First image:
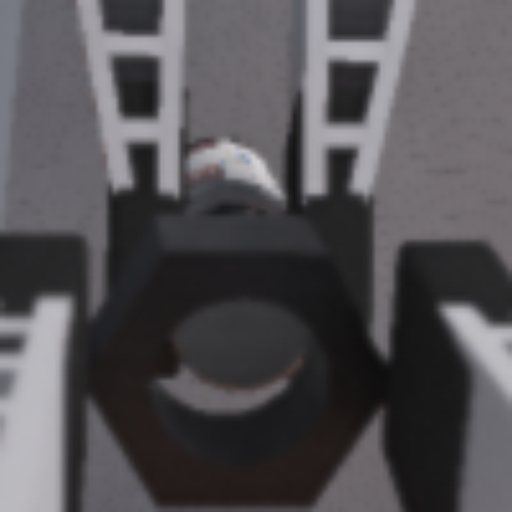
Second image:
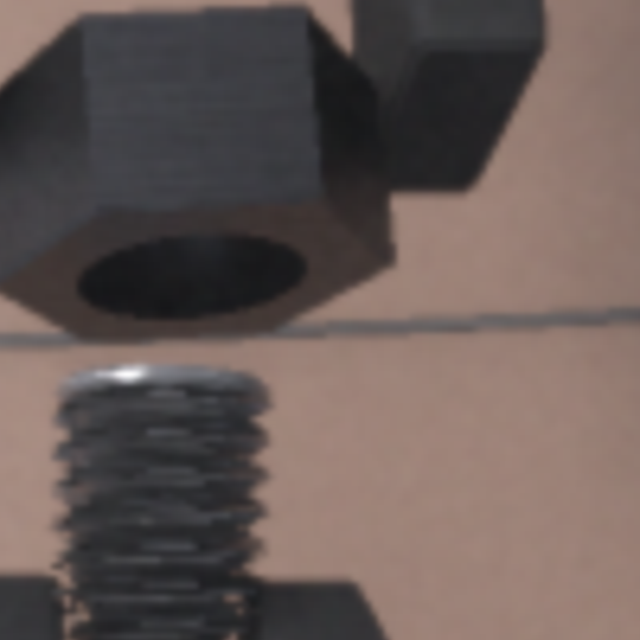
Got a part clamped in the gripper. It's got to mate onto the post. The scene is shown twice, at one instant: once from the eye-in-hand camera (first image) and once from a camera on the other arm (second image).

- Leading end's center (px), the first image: (225, 337)
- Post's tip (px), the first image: (242, 321)
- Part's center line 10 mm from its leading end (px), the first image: (240, 383)
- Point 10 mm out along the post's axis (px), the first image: (247, 346)
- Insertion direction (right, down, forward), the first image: [0.01, -0.20, 0.98]
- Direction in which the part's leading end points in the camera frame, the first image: [-0.07, -0.34, 0.94]
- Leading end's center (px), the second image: (191, 279)
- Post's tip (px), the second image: (162, 384)
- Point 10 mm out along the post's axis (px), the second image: (165, 196)
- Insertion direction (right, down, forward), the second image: [-0.02, 1.00, -0.02]
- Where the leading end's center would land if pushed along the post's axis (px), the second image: (189, 385)
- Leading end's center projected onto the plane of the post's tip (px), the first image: (224, 324)
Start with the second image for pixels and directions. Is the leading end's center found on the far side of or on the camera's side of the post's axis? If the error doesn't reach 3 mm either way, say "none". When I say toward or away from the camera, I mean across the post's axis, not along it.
none
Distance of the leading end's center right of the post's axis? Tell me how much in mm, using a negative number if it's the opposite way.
1.5
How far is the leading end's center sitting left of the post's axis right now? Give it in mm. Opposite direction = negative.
-1.5
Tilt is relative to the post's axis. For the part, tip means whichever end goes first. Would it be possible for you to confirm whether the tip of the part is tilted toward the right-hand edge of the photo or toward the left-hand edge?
It is tilted toward the right-hand edge.
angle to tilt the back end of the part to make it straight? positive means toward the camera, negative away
+7°
